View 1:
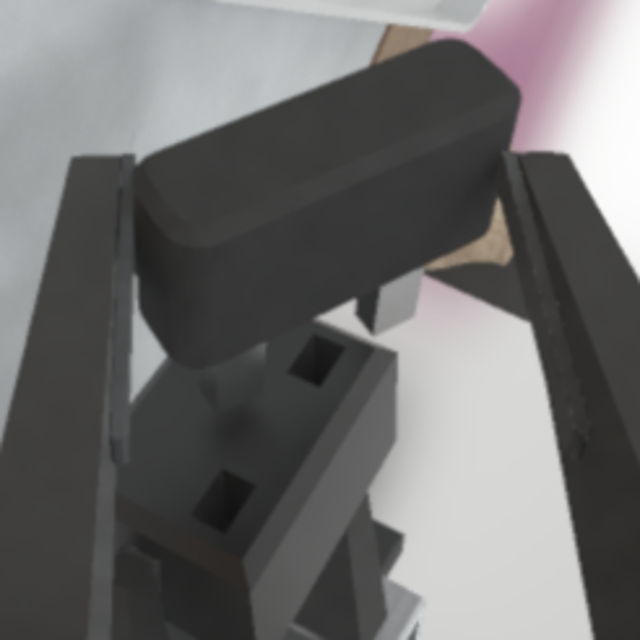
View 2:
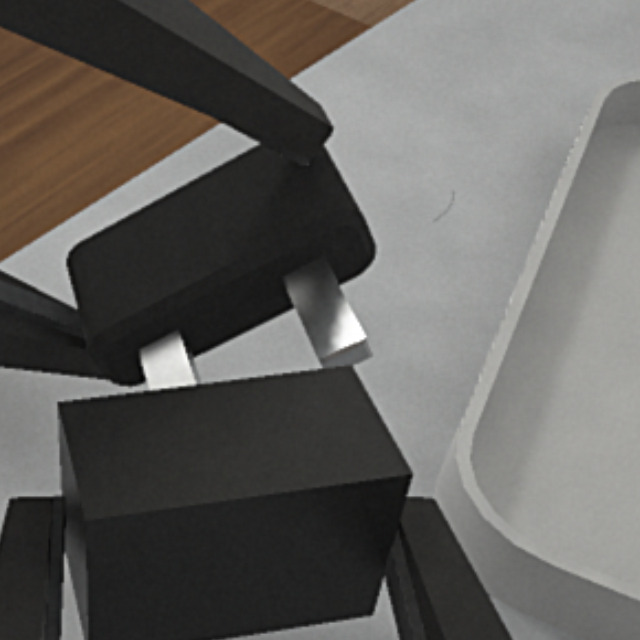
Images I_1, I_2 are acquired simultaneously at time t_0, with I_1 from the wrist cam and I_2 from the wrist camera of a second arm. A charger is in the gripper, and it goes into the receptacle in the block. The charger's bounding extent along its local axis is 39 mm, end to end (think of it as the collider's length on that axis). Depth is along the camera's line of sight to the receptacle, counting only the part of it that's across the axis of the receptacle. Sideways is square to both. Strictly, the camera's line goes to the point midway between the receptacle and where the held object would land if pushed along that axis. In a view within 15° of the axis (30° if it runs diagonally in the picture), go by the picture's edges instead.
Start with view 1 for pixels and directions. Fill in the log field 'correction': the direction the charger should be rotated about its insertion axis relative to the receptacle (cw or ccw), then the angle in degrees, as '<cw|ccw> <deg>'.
ccw 28
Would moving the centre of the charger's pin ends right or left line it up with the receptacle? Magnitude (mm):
Left, 5 mm
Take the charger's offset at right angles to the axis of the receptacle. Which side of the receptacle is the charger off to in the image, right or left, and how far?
Right, 5 mm
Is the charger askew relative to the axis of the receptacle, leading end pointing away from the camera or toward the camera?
Away
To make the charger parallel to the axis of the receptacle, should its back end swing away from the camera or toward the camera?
Away
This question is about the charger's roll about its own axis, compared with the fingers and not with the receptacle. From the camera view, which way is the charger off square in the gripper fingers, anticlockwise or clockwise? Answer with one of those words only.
anticlockwise
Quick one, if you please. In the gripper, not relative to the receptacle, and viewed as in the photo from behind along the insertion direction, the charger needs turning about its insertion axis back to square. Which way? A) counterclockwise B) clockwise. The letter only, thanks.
B
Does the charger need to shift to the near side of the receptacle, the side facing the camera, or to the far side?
near
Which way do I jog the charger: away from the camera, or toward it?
toward
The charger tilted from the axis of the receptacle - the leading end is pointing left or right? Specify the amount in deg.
Left, 5°
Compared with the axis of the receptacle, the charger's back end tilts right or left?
Right
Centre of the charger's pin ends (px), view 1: (309, 354)
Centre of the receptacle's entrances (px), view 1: (272, 426)
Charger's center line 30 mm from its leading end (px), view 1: (327, 187)
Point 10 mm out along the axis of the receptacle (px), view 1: (267, 374)
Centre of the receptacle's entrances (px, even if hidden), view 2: (199, 418)
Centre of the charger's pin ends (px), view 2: (267, 398)
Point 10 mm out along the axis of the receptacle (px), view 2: (180, 369)
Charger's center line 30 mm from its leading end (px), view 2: (209, 250)
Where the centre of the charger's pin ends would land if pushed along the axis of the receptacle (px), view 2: (273, 410)
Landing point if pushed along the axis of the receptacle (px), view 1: (310, 366)
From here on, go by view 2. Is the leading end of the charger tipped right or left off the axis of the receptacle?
Left
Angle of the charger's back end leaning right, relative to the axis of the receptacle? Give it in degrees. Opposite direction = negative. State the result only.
2
